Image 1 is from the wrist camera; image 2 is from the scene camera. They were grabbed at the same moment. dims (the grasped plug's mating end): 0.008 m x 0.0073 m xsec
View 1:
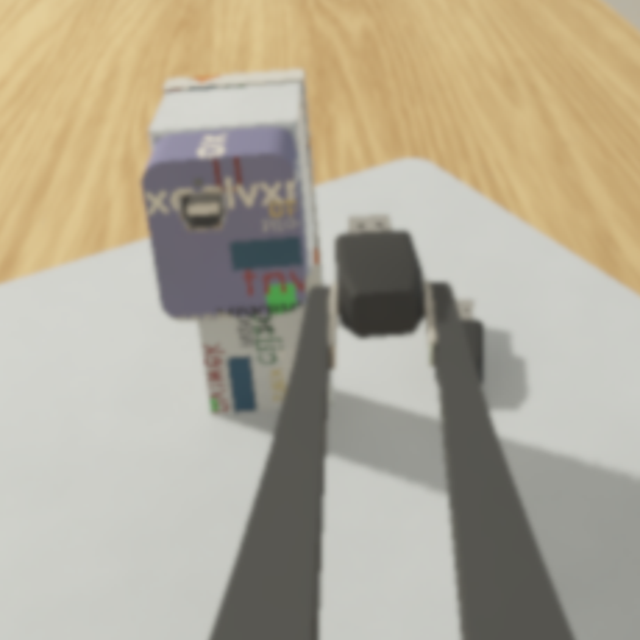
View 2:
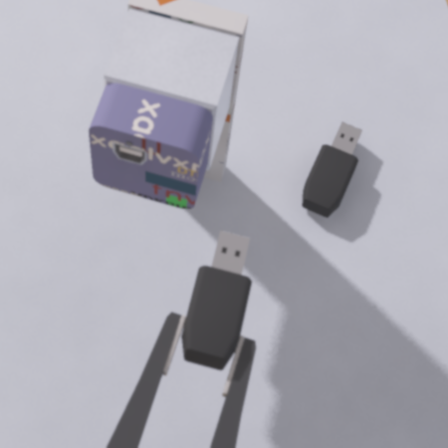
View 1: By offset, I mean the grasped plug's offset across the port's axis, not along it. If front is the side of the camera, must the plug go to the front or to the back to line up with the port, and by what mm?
To the back, 8 mm.
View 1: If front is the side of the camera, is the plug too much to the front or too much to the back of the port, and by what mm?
Too much to the front, 8 mm.
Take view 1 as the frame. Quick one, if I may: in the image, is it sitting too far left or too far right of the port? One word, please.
right
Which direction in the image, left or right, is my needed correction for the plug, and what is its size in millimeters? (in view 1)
Left, 33 mm
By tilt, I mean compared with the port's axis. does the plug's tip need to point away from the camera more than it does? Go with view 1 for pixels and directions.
no
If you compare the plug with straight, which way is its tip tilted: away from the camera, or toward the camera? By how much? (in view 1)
Away from the camera, 8.5 degrees
